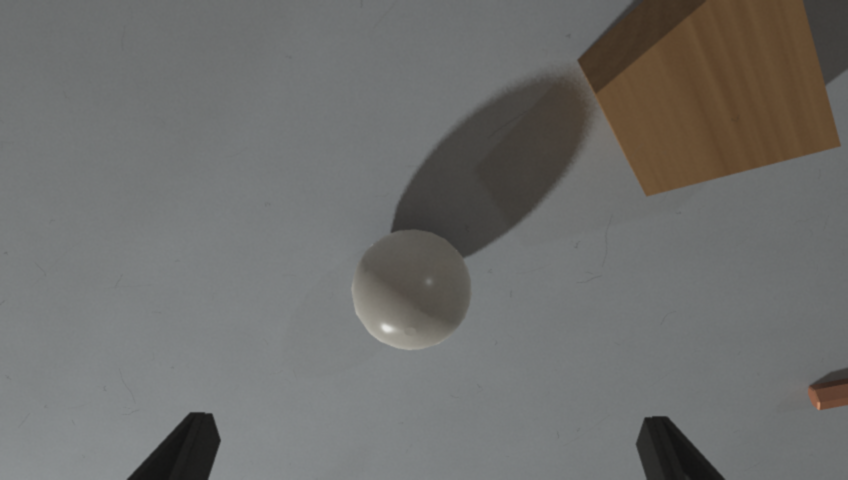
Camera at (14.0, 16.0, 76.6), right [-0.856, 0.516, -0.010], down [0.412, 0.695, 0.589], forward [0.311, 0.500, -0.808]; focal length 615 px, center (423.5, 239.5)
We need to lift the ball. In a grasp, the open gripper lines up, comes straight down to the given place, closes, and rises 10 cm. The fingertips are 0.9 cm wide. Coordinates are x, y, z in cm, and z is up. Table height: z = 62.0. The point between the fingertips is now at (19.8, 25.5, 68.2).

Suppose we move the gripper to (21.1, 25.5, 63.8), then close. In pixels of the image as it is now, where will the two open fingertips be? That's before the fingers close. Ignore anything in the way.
(227, 309) and (551, 312)

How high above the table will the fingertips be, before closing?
1.8 cm

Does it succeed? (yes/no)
yes

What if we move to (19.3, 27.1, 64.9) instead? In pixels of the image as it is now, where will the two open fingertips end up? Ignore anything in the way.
(304, 349) and (640, 351)

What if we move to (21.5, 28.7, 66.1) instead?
(272, 443) and (599, 446)

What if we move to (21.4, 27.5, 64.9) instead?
(257, 383) and (576, 386)

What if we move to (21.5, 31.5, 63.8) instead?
(340, 429) and (614, 432)
